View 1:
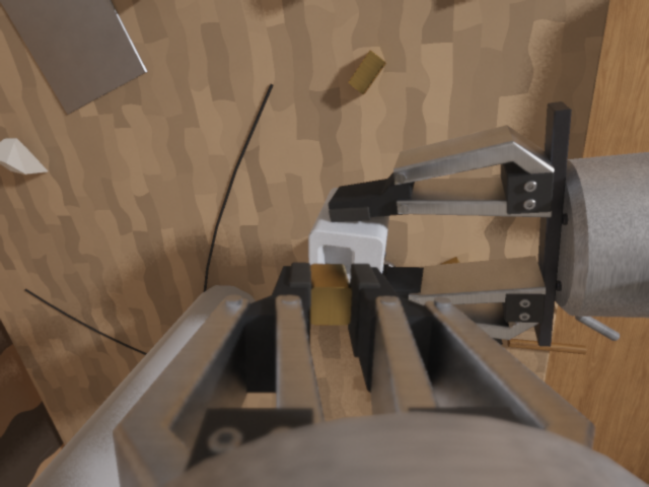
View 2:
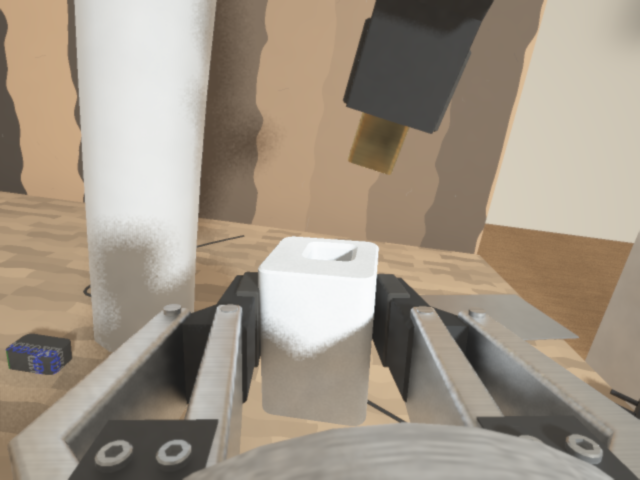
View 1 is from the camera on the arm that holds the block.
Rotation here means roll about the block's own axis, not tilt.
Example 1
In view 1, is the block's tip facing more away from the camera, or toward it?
Away
